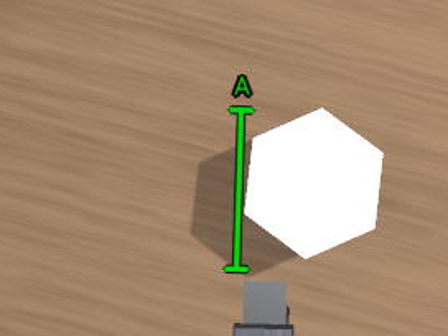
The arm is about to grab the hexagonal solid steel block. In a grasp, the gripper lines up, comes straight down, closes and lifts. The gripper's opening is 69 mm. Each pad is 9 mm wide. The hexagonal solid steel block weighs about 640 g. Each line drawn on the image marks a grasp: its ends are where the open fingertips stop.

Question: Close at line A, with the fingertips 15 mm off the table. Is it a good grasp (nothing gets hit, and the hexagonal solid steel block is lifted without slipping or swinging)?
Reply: No
